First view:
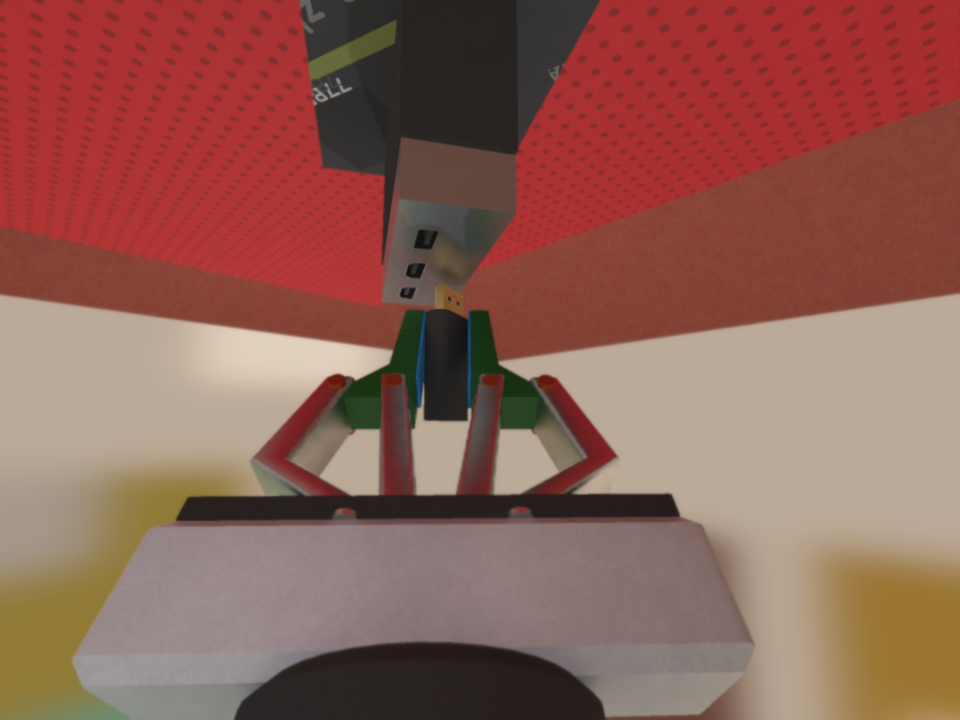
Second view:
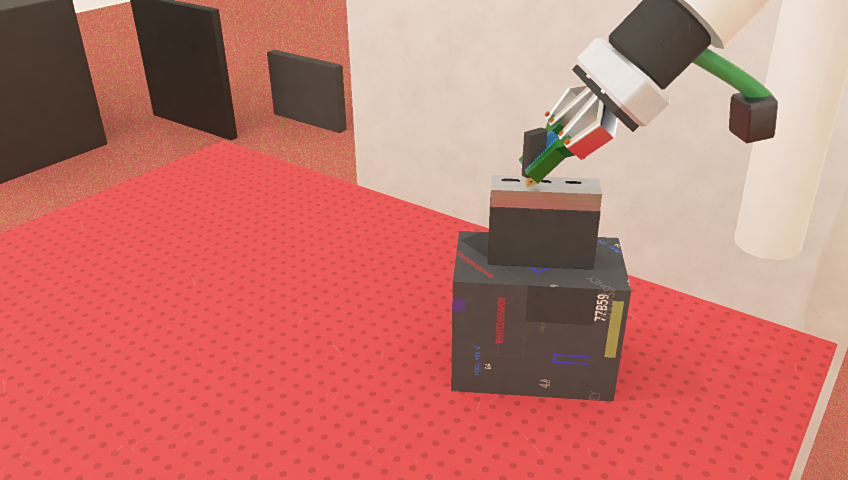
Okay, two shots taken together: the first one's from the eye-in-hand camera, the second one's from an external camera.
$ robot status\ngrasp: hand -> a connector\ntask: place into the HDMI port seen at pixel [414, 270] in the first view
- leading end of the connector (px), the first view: [448, 289]
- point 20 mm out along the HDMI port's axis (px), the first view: [413, 332]
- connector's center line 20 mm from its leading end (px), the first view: [447, 347]
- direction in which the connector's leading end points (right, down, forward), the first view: [0.00, -0.99, 0.15]
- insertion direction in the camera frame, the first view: [0.00, -0.99, 0.15]
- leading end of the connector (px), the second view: [532, 184]
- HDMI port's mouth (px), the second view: [541, 181]
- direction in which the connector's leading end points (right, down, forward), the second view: [0.01, 0.86, 0.50]
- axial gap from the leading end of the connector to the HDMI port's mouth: 0.28 cm
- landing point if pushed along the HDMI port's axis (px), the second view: [531, 187]
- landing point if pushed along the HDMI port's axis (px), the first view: [448, 281]
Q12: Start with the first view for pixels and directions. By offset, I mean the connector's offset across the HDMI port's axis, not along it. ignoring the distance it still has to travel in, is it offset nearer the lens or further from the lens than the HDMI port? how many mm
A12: further from the lens, 10.0 mm
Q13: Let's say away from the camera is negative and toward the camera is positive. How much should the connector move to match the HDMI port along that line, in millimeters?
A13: +10.0 mm
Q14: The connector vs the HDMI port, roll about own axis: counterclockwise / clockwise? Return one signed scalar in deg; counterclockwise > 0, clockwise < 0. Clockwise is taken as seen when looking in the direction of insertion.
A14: 39
